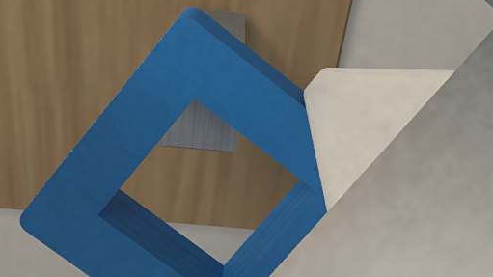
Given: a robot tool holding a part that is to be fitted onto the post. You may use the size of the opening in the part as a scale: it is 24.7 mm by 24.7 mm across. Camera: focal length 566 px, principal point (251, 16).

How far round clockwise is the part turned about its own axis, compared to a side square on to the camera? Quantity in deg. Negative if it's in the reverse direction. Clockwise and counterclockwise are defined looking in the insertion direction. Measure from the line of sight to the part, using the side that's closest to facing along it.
30.1
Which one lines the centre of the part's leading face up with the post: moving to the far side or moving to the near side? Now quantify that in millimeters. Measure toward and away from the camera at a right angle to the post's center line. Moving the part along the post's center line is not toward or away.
Far side, 5.0 mm
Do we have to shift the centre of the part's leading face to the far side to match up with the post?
Yes
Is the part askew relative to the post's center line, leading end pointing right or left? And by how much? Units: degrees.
Right, 2.4 deg
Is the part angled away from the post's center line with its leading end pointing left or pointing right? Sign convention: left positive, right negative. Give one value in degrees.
-2.4
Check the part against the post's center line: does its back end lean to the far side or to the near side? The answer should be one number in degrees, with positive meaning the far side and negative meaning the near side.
-16.4
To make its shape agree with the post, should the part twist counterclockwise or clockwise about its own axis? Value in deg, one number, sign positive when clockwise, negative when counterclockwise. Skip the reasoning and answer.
-32.1
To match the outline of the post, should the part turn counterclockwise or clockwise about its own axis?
Counterclockwise
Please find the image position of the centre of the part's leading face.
(212, 175)
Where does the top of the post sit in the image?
(199, 124)
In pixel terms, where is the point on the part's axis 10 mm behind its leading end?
(208, 203)
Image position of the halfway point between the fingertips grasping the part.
(230, 203)
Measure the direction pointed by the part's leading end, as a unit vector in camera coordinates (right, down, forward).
[0.00, -0.18, 0.98]
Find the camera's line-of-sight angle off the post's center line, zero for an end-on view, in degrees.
37.7 deg
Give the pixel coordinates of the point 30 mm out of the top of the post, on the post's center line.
(185, 238)
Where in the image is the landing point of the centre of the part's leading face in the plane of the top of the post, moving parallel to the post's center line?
(218, 106)
